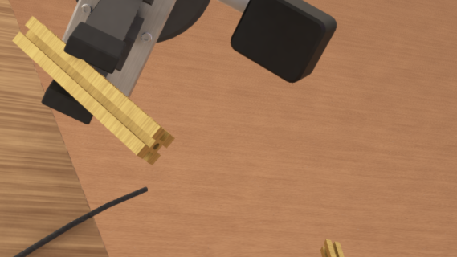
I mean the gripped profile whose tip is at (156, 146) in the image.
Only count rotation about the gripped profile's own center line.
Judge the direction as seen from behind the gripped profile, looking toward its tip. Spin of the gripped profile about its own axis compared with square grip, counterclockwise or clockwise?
counterclockwise
